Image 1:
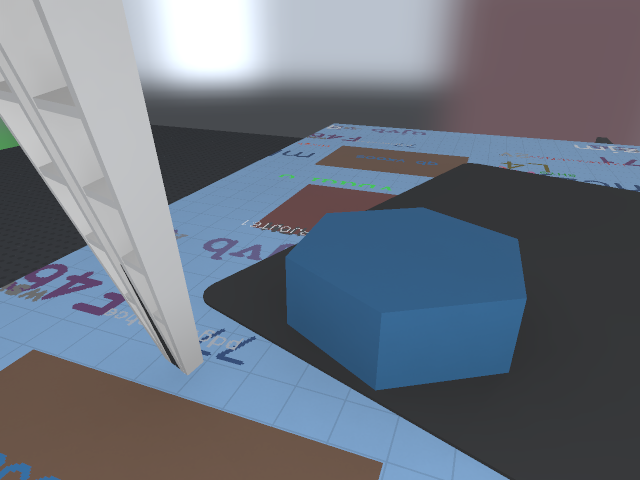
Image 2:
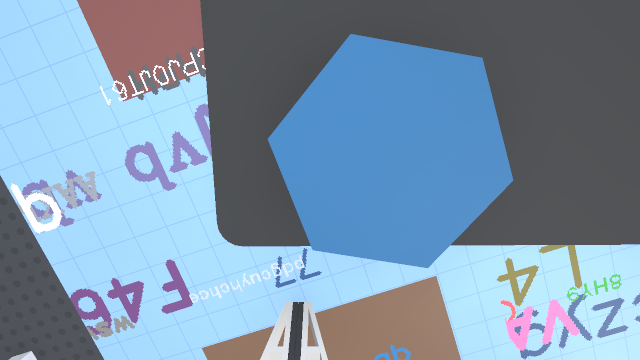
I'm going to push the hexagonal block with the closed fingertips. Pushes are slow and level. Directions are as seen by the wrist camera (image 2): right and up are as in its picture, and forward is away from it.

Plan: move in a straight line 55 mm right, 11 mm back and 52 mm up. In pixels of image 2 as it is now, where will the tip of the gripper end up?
(421, 196)

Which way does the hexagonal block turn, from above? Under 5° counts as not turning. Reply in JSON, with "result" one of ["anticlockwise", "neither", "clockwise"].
{"result": "anticlockwise"}
